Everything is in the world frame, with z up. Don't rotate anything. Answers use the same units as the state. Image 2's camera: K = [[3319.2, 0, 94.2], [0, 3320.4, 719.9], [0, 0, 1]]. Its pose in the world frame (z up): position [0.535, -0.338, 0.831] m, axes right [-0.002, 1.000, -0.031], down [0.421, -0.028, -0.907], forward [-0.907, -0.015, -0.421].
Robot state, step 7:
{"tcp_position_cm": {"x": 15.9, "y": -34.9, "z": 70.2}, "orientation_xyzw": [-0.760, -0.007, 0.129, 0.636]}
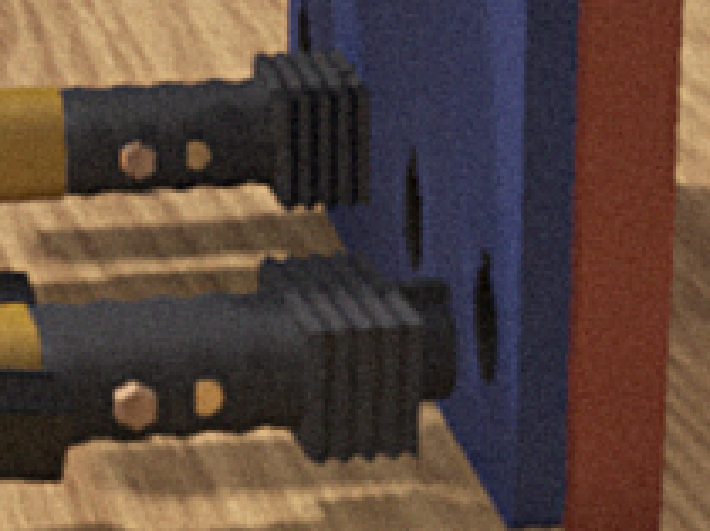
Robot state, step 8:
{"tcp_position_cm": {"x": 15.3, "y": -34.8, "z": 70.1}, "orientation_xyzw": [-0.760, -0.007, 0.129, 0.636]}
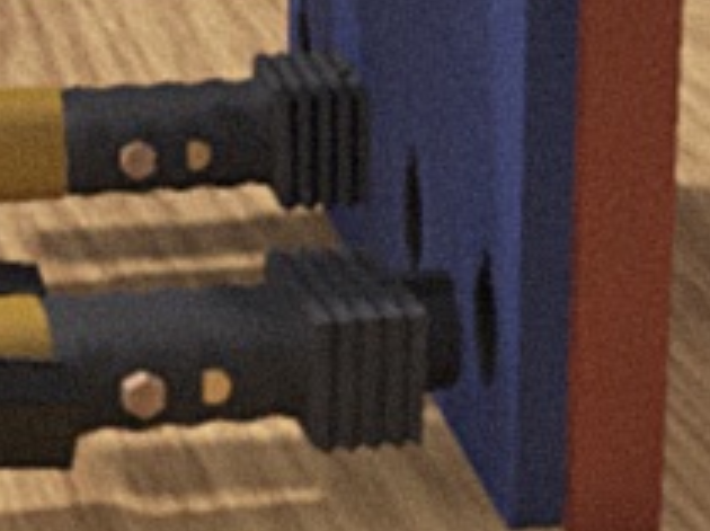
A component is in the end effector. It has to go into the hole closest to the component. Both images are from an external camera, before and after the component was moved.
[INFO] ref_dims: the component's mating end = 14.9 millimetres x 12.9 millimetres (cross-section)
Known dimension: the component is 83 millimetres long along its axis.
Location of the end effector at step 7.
{"x": 15.9, "y": -34.9, "z": 70.2}
